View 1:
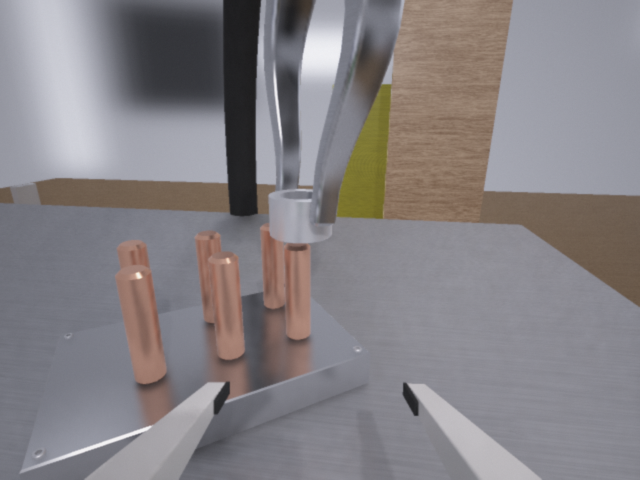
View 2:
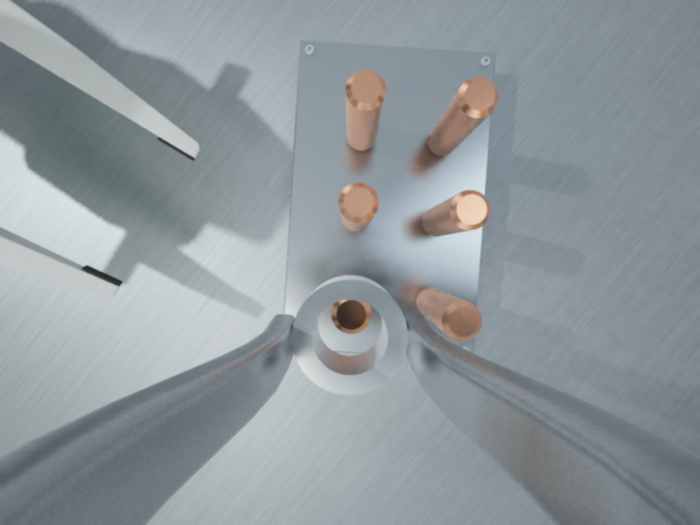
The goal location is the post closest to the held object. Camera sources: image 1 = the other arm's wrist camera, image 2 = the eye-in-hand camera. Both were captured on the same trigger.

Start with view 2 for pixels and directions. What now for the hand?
It's lined up and straight, so guide it straight on.
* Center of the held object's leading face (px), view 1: (301, 233)
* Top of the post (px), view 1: (297, 243)
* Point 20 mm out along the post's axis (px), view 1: (296, 208)
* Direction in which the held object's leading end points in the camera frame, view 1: [-0.01, 0.95, 0.32]
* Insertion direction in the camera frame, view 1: [-0.01, 0.95, 0.32]
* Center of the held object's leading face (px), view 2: (350, 323)
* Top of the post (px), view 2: (351, 314)
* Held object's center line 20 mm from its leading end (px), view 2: (349, 336)
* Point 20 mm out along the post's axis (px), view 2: (351, 324)
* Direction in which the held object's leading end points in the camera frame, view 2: [0.00, -0.03, 1.00]
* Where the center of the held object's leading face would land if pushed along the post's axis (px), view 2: (350, 321)
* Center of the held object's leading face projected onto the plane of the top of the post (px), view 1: (301, 242)
